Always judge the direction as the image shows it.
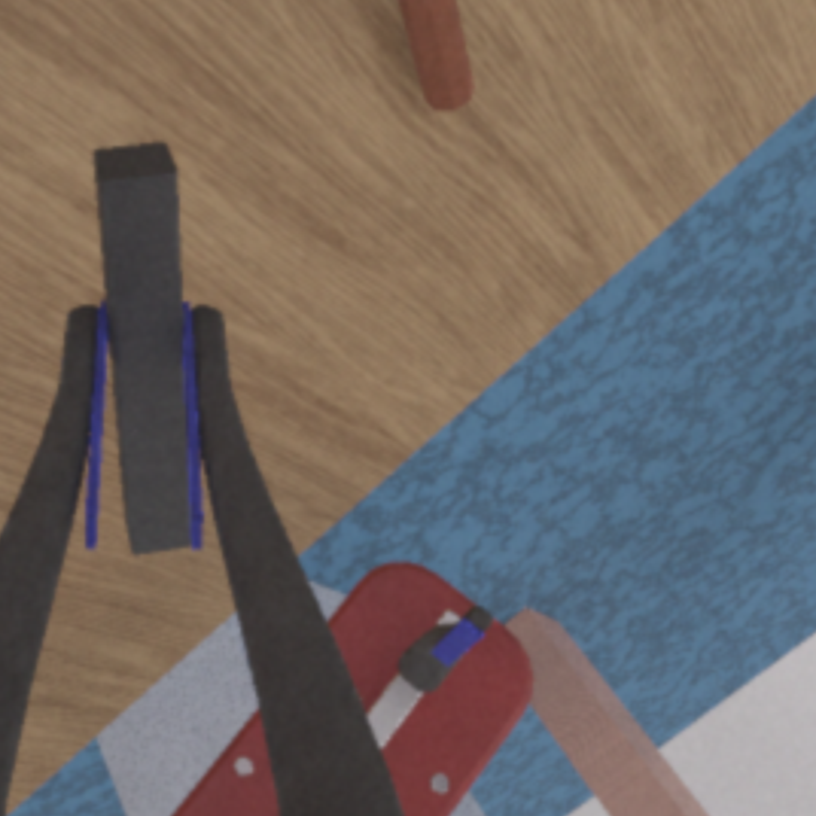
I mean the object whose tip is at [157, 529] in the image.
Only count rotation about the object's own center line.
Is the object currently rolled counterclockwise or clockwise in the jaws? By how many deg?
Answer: counterclockwise, 9°
